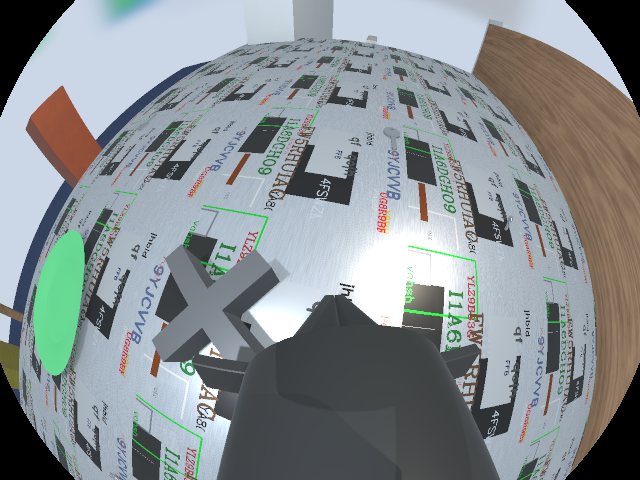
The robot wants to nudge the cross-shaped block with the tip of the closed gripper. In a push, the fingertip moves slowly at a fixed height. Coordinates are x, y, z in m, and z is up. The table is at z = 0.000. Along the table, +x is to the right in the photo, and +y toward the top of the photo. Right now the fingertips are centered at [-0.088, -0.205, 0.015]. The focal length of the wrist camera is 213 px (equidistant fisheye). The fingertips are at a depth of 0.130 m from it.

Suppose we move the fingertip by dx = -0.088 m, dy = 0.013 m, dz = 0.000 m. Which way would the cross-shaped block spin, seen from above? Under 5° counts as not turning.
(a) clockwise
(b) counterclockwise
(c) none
b

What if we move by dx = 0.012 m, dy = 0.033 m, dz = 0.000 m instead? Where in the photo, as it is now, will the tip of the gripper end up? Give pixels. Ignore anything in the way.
[349, 249]

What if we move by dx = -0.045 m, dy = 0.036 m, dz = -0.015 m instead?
[272, 253]

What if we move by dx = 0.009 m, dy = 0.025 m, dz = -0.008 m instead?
[344, 264]
